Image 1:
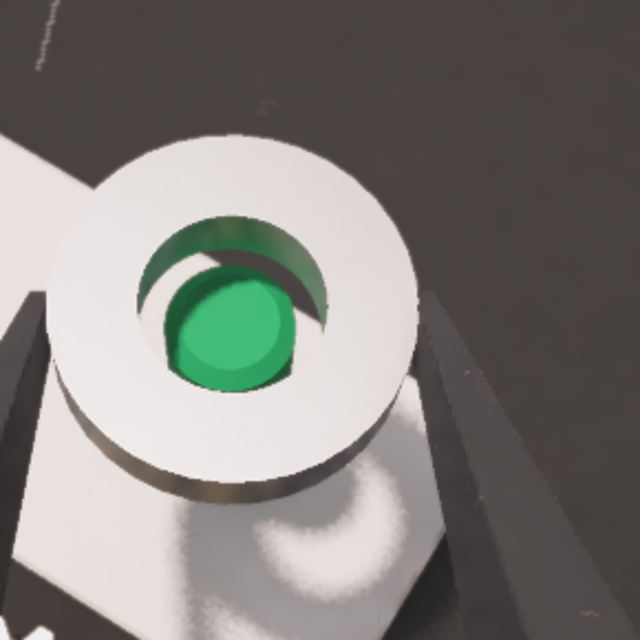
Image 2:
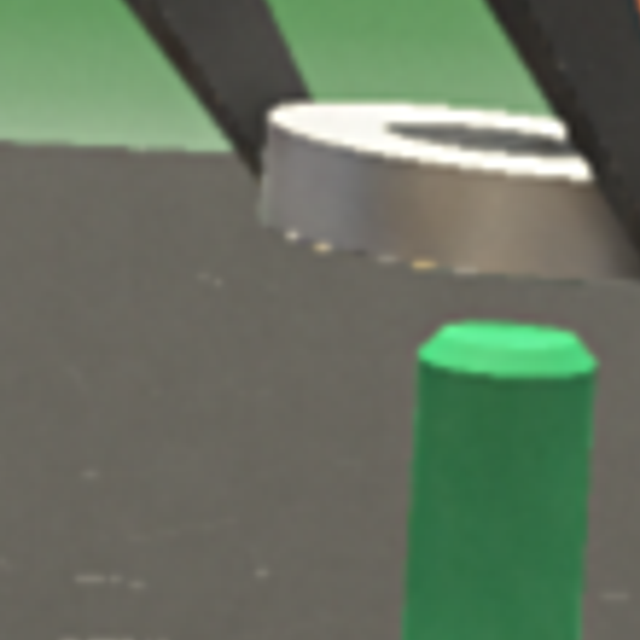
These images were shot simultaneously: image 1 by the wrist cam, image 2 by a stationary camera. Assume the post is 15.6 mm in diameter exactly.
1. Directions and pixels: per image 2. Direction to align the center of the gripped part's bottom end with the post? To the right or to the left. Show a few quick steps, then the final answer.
Bottom at (485, 242), post at (508, 335)
Gap along the axis ≈ 8.5 mm
Pushed straight on, it lands at (479, 340)
Its miss has a component of 29.2 px to the left
Scale that way ≈ 11.54 px/mm
Offset = 29.2 / 11.54 = 2.5 mm
=> right
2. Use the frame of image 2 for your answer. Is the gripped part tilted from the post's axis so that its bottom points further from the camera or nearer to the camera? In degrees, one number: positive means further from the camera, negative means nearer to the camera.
-1
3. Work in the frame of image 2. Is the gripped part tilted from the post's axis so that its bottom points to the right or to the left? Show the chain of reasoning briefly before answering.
Bottom at (485, 242)
10 mm back along its center line: (498, 127)
If it were straight, that would be at (491, 127)
The difference has a component of 6.1 px to the right
At about 11.59 px/mm, that's 6.1 / 11.59 = 0.5 mm
Its back end leans asin(0.5 / 10) = 3° that way, so its bottom points to the left
=> left
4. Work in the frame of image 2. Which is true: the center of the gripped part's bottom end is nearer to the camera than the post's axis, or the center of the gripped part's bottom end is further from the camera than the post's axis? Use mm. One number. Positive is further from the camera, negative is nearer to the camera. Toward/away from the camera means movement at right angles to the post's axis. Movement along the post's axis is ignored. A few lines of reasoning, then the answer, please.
Image 2: bottom at (485, 242), post at (508, 335)
Image 1: bottom at (230, 332), post at (230, 321)
Let g be the gap along the axis, d the offset away from image 2's camera, and s the offset to the right in image 2
s ≈ -2.5 mm
In image 2 it looks 7.8 mm out along the axis: 0.98 g + 0.18 d = 7.8
In image 1 it looks -1.2 mm out along the axis: 0.32 g + 0.75 d + 0.58 s = -1.2
Solving: g = 8.6 mm, d = -3.3 mm
=> -3.3
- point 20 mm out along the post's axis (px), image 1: (229, 260)
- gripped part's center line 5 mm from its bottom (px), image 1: (231, 316)
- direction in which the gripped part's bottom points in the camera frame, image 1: [-0.03, 0.35, 0.94]
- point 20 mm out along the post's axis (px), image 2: (522, 106)
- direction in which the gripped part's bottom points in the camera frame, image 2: [-0.11, 0.99, 0.00]
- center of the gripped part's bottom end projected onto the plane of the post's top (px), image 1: (230, 356)
